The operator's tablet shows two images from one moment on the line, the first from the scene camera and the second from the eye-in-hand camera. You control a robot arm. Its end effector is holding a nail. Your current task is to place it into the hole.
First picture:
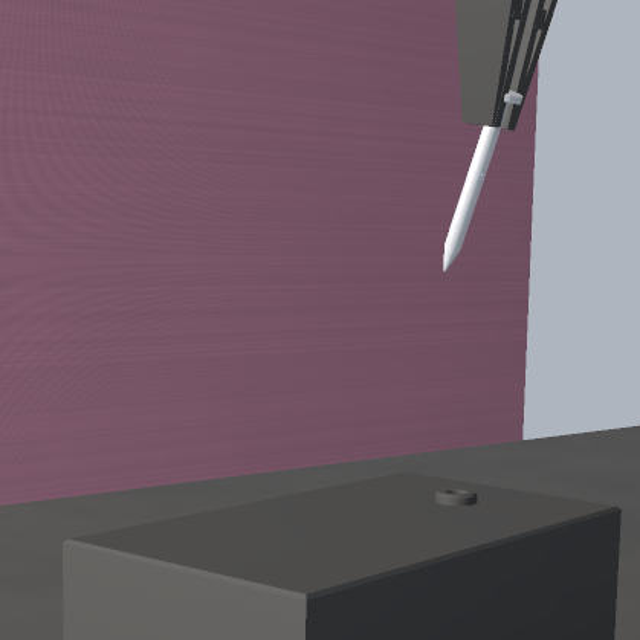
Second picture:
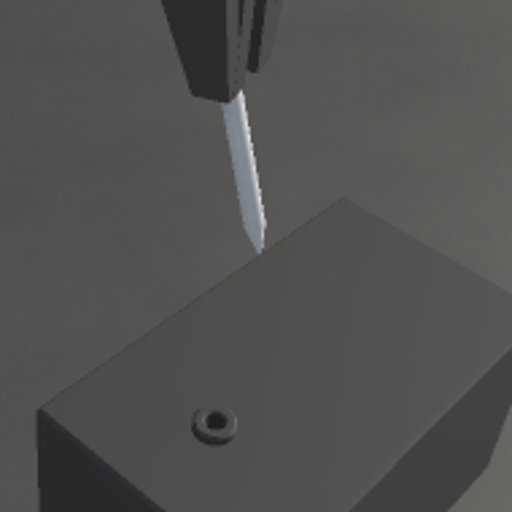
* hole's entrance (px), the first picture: [456, 491]
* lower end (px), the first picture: [444, 270]
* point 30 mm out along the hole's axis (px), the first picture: [463, 285]
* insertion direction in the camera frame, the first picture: [-0.03, 0.99, 0.16]
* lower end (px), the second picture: [259, 253]
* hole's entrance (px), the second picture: [215, 420]
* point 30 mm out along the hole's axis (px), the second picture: [235, 252]
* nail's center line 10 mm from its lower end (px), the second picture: [245, 173]
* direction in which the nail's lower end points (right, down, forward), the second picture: [0.16, 0.90, 0.41]
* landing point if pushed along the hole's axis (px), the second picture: [234, 434]
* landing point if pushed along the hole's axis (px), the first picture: [437, 488]

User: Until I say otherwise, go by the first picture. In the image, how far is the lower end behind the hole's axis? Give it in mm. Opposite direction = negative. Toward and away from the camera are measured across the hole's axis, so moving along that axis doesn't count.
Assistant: 1.8

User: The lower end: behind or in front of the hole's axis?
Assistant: behind

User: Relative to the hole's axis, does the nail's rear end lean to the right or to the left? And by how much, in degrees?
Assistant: 16° right

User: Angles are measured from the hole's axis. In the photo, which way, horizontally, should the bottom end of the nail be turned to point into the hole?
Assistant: Right

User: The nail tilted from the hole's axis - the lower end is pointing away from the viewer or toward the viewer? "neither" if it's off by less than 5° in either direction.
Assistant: away

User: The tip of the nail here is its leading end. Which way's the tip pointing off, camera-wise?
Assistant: Away from the camera.
